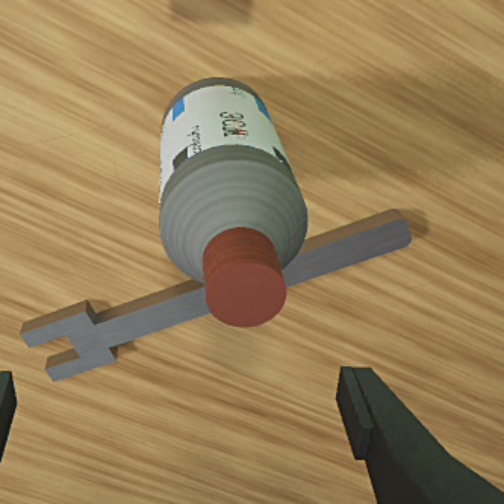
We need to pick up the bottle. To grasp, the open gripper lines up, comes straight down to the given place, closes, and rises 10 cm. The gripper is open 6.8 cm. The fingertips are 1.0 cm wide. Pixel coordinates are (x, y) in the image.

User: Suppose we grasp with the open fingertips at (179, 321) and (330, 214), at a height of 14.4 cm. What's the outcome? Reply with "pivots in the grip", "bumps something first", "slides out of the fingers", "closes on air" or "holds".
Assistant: holds
